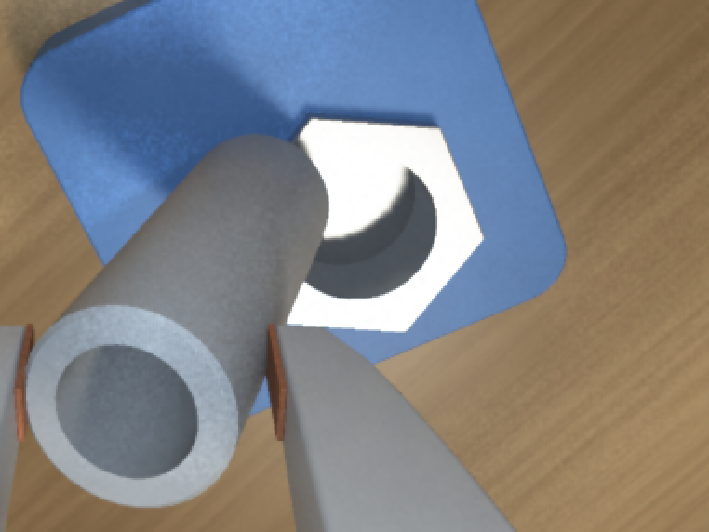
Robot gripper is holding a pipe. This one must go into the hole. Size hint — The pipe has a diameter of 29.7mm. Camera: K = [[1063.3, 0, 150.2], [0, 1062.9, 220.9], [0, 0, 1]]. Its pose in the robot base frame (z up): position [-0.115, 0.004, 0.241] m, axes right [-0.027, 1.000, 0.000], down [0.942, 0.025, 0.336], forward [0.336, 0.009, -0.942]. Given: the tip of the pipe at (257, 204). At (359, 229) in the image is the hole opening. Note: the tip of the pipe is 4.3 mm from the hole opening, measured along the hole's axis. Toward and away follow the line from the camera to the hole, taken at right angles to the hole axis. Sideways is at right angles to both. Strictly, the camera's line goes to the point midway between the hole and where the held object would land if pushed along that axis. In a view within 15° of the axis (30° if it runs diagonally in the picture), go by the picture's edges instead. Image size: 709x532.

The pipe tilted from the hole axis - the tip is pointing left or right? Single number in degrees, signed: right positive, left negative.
+15
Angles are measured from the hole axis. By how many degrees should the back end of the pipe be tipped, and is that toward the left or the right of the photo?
15°, toward the right.
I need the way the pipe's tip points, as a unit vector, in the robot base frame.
[0.00, 0.28, -0.96]
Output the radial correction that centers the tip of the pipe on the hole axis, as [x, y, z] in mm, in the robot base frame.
[6.5, 22.5, 0.0]
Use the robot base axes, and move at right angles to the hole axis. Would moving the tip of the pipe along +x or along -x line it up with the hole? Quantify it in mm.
7 mm +x
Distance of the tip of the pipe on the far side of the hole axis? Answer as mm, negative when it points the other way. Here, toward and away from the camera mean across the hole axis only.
-16
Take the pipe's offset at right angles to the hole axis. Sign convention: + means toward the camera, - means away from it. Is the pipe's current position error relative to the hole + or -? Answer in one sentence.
The error is +.
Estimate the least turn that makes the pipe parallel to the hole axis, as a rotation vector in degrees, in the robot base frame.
[-16, 0, 0]
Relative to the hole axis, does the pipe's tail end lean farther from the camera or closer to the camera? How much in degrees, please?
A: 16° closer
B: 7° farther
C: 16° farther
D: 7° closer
D
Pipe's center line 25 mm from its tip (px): (231, 245)
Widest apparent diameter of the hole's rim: 158 px
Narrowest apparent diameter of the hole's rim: 143 px
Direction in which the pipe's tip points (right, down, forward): [0.28, -0.32, 0.90]
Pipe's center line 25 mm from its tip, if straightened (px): (270, 247)
